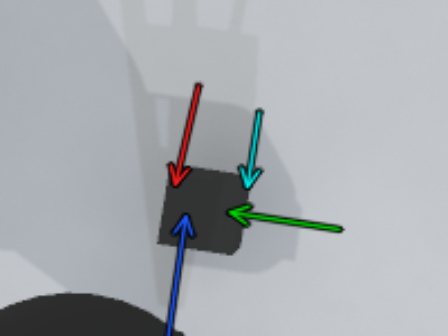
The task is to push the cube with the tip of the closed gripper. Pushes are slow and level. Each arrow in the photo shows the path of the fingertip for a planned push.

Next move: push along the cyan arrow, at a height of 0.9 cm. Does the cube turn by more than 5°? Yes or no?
Yes
